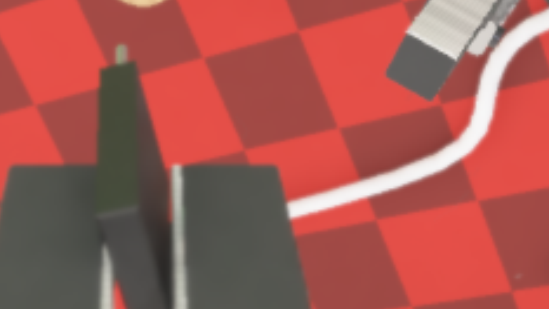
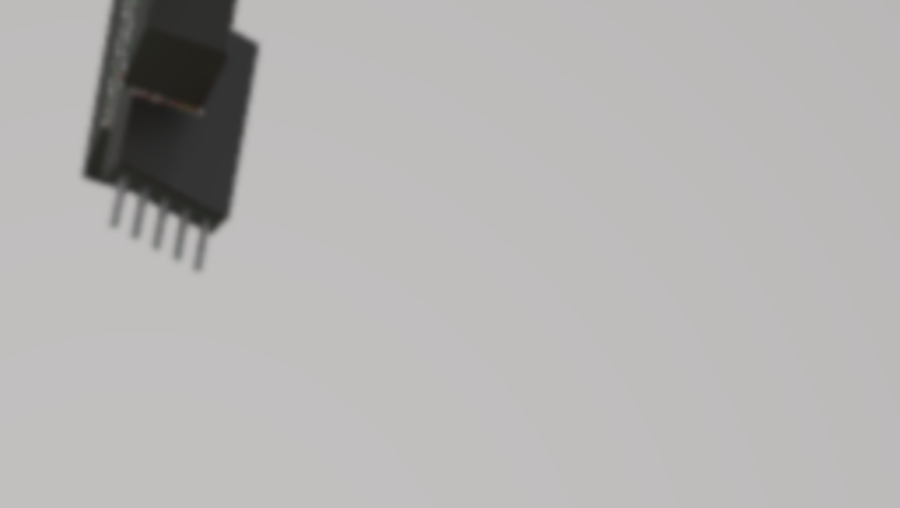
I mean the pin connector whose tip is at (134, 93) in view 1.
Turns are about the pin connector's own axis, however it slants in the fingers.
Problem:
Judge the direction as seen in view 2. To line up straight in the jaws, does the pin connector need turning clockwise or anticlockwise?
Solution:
Anticlockwise
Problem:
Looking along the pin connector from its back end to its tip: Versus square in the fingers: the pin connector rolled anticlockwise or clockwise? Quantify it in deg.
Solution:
14 deg anticlockwise
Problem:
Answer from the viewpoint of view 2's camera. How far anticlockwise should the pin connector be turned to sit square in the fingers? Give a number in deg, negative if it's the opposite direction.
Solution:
14
